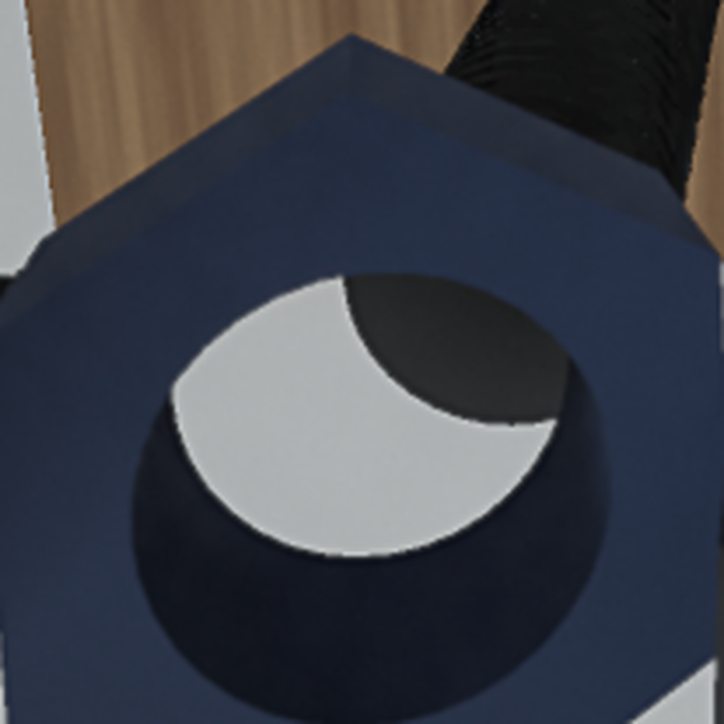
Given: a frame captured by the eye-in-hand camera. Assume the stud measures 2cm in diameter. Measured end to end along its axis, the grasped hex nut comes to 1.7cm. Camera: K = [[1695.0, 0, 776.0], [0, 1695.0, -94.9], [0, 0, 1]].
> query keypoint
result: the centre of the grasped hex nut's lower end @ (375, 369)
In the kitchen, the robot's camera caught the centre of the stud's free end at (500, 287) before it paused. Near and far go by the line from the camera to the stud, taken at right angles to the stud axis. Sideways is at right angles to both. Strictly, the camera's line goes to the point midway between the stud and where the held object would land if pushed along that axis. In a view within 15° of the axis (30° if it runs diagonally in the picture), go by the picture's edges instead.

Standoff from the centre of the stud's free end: 9.8 mm
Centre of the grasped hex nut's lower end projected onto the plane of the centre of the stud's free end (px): (417, 284)

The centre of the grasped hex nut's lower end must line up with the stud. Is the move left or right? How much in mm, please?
Right, 4.6 mm

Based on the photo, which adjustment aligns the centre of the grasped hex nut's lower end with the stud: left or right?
Right
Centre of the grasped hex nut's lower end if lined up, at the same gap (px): (466, 371)

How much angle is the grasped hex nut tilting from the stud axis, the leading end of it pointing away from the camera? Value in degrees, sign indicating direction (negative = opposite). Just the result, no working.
15

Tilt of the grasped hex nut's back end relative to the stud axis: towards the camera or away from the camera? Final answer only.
Towards
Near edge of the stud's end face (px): (558, 159)
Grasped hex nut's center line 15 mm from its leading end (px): (378, 483)
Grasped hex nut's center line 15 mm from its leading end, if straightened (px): (291, 538)
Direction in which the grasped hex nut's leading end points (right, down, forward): [-0.24, -0.08, 0.97]

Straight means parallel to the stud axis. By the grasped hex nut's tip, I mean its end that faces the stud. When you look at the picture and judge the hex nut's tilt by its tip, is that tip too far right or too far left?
The tip is too far left.
